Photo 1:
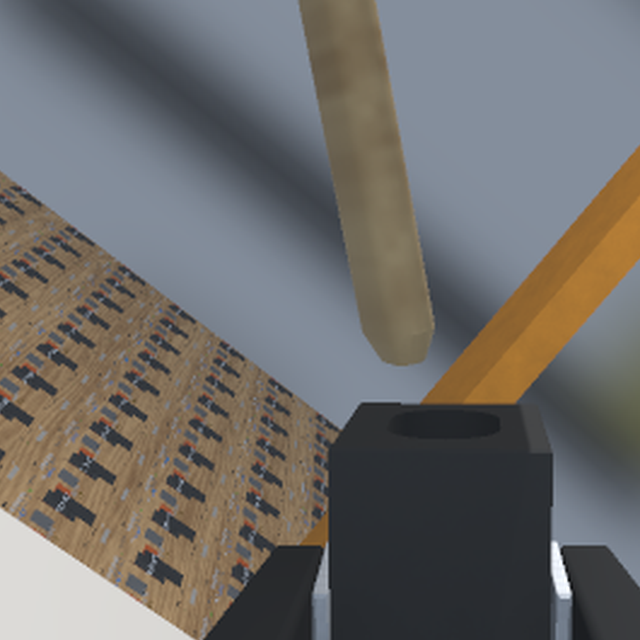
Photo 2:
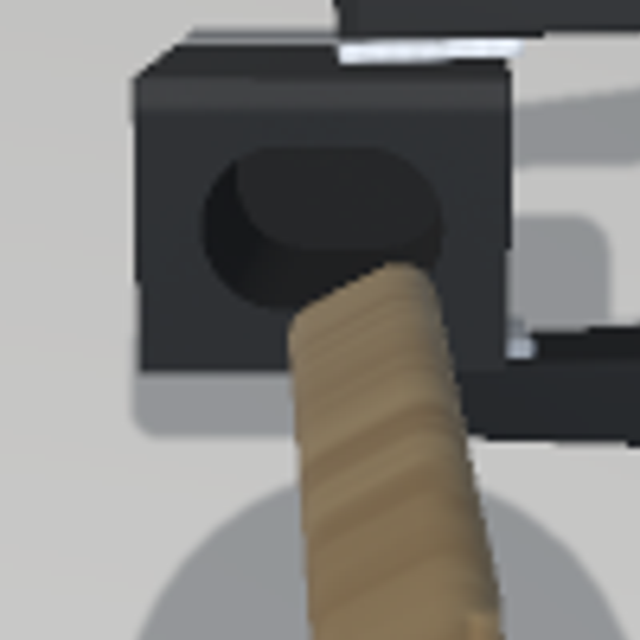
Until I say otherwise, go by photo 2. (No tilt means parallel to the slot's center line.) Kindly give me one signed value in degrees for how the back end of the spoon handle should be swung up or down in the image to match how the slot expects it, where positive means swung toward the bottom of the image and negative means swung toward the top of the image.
-10°
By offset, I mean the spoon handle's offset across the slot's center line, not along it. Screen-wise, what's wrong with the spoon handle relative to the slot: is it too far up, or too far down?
It's too far down on the screen.
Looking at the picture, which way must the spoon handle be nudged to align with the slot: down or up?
Up
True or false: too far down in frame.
True
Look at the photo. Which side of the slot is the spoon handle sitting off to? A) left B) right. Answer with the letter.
B
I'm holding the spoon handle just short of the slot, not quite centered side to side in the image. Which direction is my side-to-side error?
Rightward.
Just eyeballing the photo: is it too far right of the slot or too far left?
It's too far right.
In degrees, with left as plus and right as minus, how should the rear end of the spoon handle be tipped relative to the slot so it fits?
+5°
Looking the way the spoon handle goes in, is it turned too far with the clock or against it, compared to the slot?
Against it
